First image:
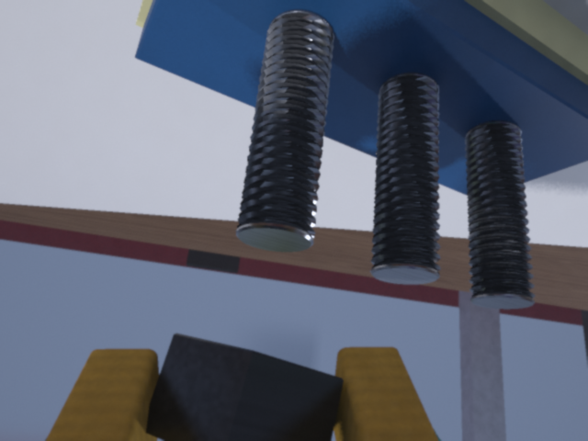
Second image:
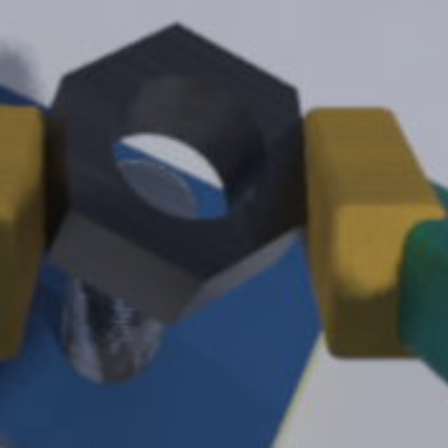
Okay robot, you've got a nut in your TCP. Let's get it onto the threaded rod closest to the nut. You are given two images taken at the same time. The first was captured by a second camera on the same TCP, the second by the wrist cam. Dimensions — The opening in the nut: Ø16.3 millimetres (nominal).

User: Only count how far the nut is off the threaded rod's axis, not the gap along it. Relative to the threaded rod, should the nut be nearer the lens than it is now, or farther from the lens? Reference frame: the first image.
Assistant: Farther
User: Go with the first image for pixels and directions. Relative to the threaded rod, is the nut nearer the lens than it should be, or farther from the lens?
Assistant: Nearer
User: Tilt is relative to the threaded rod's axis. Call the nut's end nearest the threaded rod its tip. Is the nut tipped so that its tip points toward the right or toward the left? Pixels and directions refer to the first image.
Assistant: Its tip points toward the right.
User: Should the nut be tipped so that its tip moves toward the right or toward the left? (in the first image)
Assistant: Its tip should move toward the left.
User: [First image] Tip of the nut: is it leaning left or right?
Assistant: Right.
